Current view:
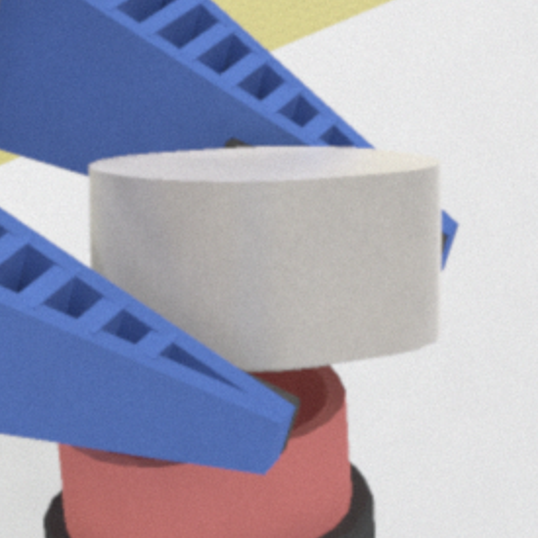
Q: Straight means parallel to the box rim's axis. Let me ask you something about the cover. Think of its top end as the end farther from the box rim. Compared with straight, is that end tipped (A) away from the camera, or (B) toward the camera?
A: A

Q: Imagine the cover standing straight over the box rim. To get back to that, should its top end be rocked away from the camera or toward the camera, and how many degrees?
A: Toward the camera, 16.1 degrees.

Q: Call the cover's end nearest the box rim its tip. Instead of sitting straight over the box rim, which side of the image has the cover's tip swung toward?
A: Left

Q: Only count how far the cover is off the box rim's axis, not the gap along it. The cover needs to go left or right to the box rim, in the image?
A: Left

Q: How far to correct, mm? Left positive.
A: 8 mm

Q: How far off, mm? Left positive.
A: -8 mm
